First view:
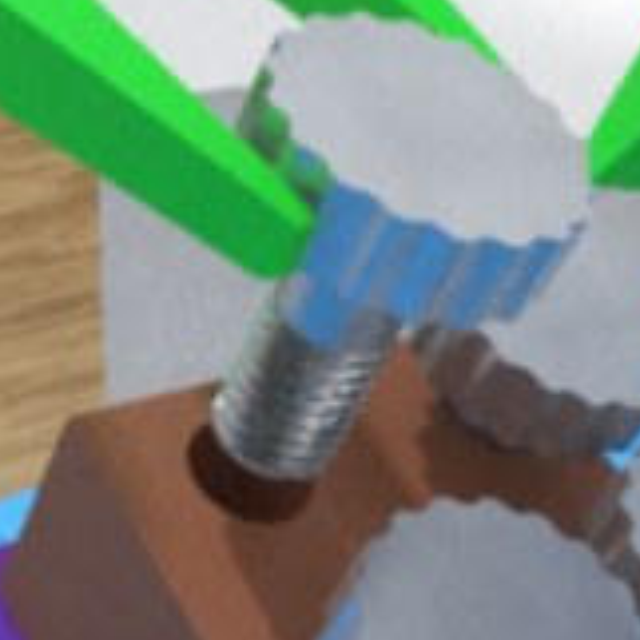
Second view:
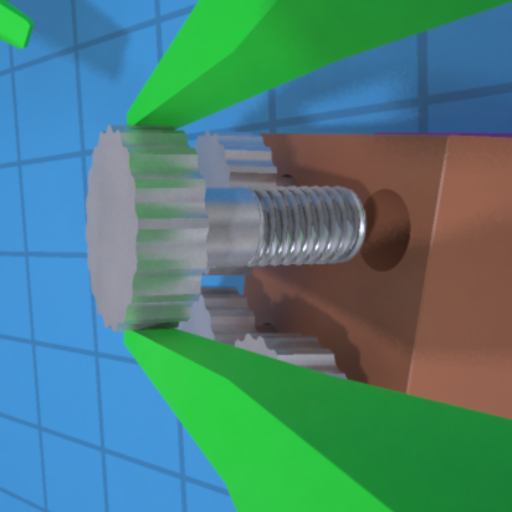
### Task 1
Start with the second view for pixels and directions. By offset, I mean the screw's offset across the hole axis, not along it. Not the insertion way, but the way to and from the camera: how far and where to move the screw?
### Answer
1 mm closer to the camera
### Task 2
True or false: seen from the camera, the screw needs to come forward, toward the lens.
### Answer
True
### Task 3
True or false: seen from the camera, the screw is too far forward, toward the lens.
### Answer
False
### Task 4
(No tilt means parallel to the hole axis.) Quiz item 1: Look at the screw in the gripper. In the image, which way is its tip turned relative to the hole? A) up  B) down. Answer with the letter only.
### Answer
A
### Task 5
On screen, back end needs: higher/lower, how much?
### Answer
Higher, 2°
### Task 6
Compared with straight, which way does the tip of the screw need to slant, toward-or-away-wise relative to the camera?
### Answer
Toward the camera
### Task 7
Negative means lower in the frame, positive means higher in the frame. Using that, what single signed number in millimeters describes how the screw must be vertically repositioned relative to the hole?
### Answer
-1 mm
